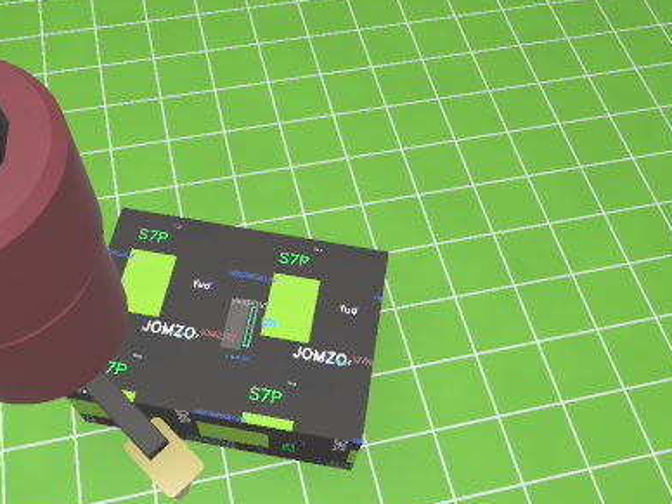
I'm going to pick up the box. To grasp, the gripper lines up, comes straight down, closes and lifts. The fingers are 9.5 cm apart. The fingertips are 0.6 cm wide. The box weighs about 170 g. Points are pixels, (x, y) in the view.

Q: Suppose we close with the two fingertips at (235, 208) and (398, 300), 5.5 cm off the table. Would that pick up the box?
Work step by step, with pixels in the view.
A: Way in: clear.
Between the pads: nothing. They close 0.5 cm short of it.
Answer: No.
